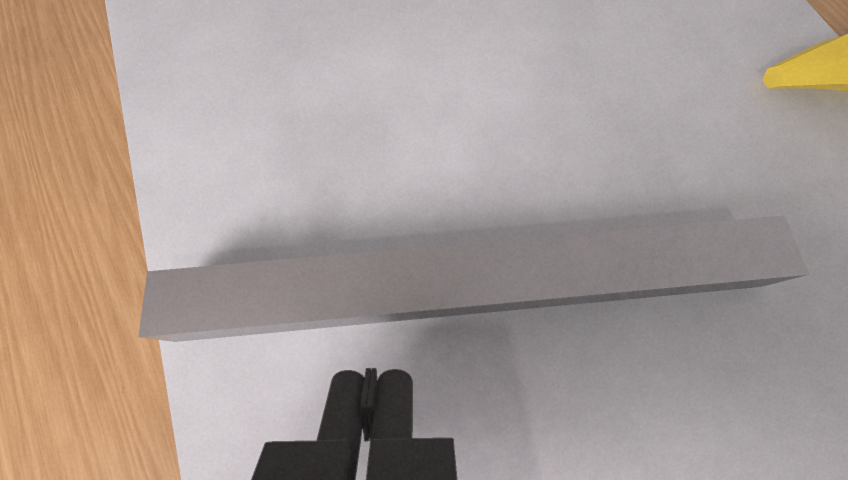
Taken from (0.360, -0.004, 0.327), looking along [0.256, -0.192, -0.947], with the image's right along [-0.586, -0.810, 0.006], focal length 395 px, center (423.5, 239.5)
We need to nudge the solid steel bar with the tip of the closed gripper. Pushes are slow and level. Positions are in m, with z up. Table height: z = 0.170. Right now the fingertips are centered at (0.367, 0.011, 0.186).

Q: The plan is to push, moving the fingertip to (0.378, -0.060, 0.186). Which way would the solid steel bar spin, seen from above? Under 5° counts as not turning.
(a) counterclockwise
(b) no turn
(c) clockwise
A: b
